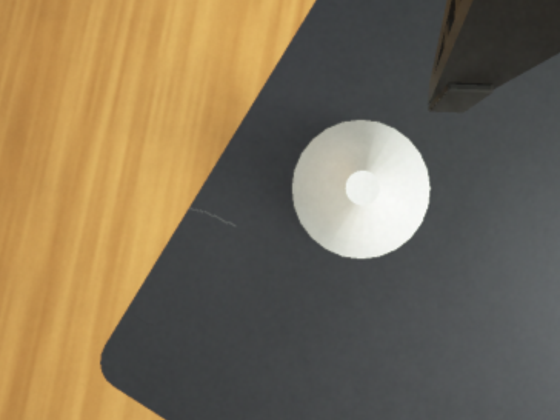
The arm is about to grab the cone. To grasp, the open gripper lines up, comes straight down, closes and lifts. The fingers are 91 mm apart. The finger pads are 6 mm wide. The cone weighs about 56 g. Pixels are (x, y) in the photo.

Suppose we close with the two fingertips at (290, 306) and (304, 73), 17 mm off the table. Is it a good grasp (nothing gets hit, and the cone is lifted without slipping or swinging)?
No.
